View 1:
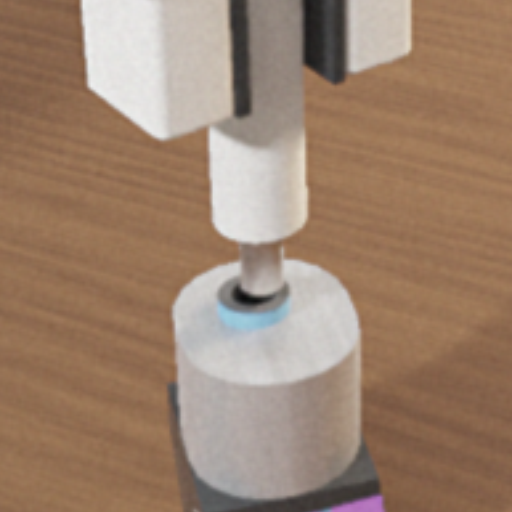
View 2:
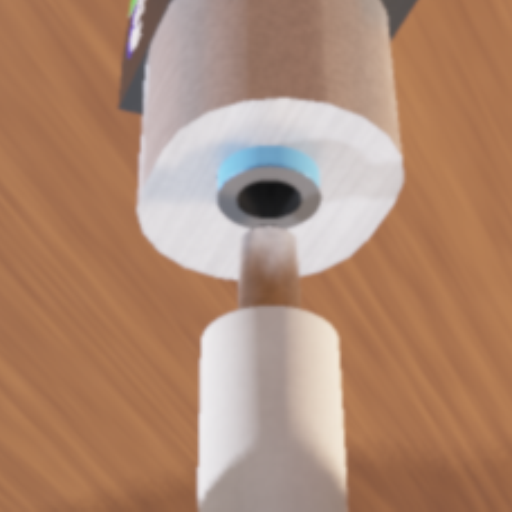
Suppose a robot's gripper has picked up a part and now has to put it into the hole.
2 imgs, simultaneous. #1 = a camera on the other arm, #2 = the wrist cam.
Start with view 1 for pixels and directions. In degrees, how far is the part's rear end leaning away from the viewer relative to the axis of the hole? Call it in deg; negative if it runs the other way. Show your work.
If it were straight, the part would be seen about 55° from end-on
It's seen about 55° from end-on
Its rear end leans 55 - 55 = 0°
So: 0
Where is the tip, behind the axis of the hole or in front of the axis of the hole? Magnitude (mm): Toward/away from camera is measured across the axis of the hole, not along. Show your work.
View 1: tip at (262, 287), hole at (253, 293)
View 2: tip at (268, 236), hole at (269, 199)
Let g be the gap along the axis, d the offset away from view 1's camera, and s the offset to the right in view 1
s ≈ 1.2 mm
In view 1 it looks 0.6 mm out along the axis: 0.82 g + 0.58 d = 0.6
In view 2 it looks 3.3 mm out along the axis: 0.8 g - 0.51 d + 0.32 s = 3.3
Solving: g = 2.3 mm, d = -2.2 mm
So: In front, 2.2 mm
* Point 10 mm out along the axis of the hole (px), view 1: (251, 229)
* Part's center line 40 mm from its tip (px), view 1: (253, 15)
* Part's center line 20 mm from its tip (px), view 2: (271, 442)
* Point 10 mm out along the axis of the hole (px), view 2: (270, 293)
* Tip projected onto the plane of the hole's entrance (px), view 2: (267, 215)
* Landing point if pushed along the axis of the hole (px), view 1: (263, 302)
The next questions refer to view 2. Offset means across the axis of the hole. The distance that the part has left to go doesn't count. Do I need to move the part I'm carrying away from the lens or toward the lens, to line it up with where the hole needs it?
I need to move it toward the lens.
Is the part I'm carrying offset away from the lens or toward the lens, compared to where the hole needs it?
It's offset away from the lens.
